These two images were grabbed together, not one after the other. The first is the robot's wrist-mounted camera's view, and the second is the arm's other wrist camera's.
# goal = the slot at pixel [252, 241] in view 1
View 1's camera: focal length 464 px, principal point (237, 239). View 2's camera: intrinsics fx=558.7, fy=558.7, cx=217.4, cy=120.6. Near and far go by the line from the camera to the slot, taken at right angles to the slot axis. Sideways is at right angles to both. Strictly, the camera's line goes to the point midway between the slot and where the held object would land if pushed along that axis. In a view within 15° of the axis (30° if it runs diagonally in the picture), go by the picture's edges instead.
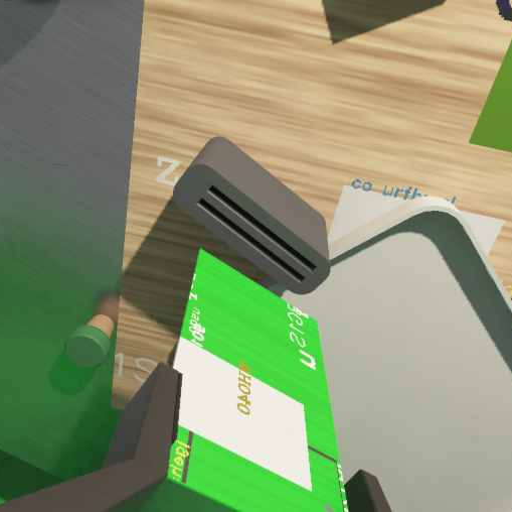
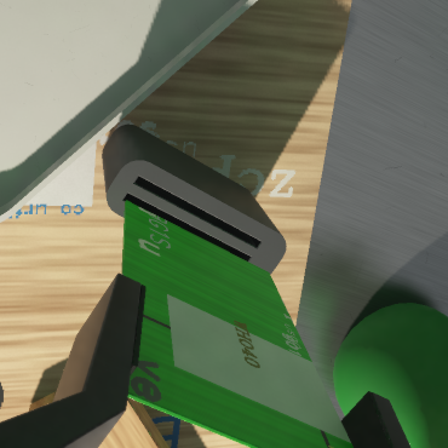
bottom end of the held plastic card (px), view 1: (260, 286)
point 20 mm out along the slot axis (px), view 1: (247, 264)
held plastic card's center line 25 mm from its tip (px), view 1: (260, 330)
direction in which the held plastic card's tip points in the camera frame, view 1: [0.04, -0.49, 0.87]
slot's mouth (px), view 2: (200, 213)
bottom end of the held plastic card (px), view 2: (199, 238)
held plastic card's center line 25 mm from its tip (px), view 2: (209, 276)
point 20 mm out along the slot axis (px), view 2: (212, 238)
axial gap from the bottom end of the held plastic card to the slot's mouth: 27.2 mm
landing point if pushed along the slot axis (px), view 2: (184, 204)
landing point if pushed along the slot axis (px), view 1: (265, 253)
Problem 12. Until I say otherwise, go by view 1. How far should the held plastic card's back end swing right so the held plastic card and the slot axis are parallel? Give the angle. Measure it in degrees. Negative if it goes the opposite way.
-5.2
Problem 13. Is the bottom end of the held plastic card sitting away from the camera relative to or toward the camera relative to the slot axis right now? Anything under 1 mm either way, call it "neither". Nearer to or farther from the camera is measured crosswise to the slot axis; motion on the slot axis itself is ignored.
away
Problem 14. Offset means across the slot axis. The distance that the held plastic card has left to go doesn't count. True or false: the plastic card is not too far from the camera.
False
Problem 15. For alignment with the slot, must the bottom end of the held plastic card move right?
no
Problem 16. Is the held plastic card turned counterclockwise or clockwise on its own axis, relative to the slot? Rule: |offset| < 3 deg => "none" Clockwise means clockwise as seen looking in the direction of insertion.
none
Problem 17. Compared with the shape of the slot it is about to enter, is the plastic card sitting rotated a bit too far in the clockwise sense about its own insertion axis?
No
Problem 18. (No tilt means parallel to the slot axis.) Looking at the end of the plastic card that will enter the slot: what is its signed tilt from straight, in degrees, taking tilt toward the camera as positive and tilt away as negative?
2.5°
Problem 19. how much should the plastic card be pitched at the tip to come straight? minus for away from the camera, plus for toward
-2.5°
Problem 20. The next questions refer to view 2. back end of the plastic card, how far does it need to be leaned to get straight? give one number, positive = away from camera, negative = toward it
+4.5°
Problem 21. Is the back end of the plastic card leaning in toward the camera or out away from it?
toward
